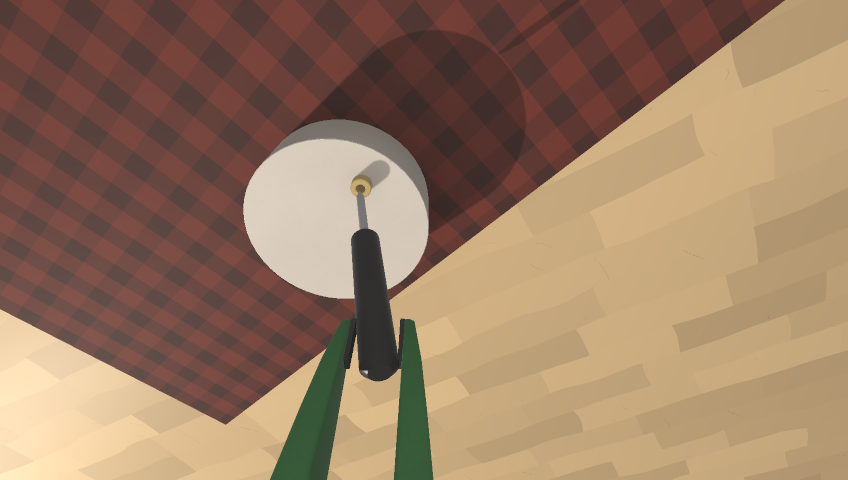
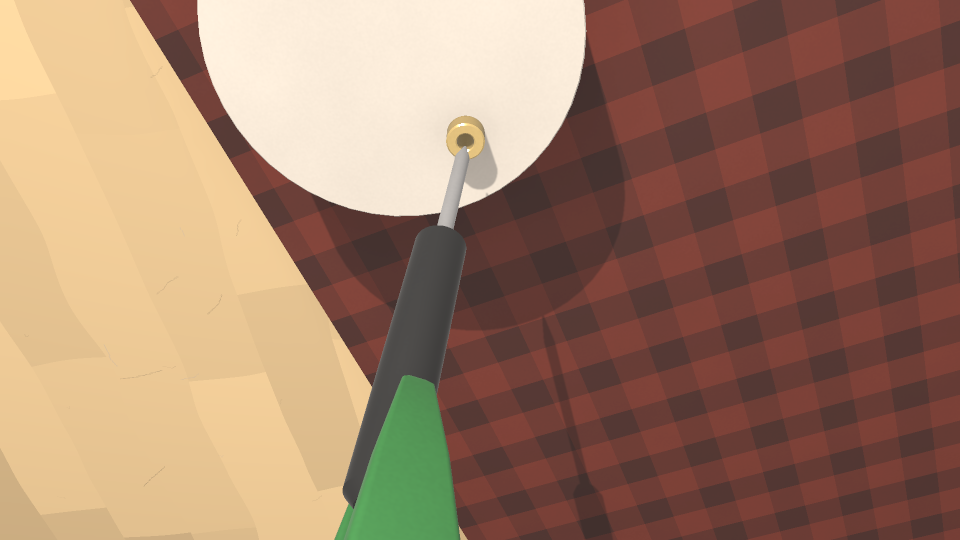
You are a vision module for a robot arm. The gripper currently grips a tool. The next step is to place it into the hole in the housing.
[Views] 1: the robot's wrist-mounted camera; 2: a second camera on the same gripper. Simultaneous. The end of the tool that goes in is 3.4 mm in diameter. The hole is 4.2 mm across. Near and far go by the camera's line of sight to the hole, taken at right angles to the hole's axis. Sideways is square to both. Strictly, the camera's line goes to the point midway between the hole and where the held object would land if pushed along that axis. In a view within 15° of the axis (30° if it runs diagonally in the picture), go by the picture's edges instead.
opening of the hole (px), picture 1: (360, 189)
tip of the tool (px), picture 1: (359, 191)
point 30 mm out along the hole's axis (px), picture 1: (350, 221)
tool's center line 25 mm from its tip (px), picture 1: (363, 221)
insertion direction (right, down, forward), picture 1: [0.00, -0.53, 0.85]
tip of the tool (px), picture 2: (465, 146)
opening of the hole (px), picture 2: (465, 142)
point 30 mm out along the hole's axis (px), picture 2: (462, 197)
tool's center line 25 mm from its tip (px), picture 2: (450, 206)
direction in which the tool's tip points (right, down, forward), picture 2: [0.11, -0.64, 0.76]
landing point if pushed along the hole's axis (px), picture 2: (465, 142)
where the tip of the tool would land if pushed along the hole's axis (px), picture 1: (360, 189)
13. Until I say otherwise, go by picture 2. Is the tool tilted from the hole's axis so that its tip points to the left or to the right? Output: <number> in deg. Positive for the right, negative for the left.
+6.0
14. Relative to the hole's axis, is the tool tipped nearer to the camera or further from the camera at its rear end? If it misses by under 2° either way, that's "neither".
further
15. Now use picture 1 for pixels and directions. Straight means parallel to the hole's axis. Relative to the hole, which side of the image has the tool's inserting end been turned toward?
Left
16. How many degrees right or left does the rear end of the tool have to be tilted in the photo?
10.6° left.
